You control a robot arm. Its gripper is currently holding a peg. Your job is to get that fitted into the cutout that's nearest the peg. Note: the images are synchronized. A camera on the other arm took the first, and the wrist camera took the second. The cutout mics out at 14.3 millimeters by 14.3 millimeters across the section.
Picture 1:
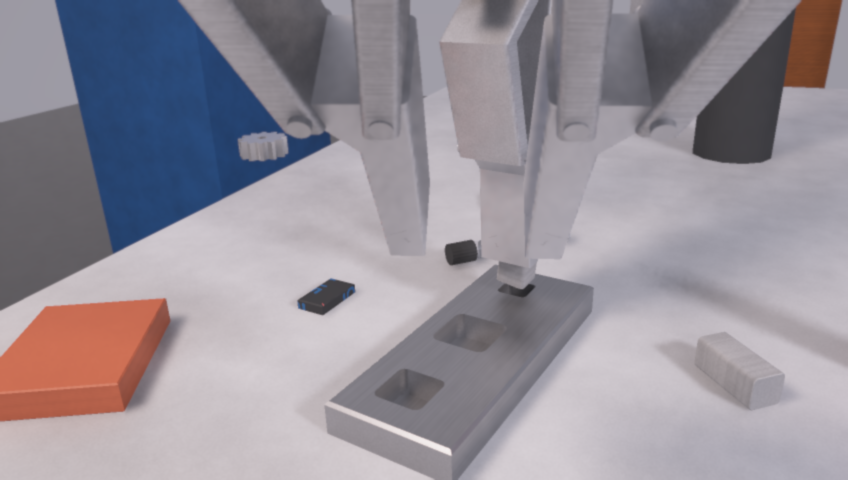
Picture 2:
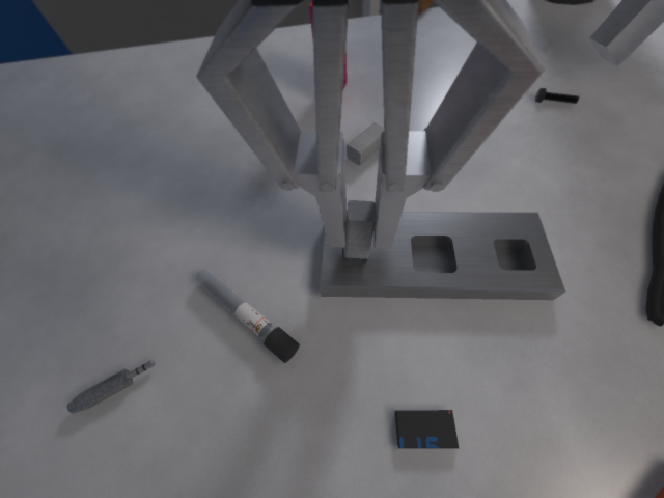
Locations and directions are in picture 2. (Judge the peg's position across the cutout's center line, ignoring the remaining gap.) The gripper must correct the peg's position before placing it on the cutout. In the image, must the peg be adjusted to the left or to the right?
To the left
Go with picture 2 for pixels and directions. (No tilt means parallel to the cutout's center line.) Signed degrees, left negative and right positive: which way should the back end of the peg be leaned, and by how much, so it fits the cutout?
-5°
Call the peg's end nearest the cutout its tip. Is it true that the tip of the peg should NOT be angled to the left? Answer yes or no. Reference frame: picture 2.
yes
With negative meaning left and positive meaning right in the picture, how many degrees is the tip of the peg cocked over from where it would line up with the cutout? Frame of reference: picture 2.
-5°
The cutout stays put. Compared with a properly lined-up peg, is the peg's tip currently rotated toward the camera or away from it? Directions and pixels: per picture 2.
The tip is rotated 8° toward the camera.
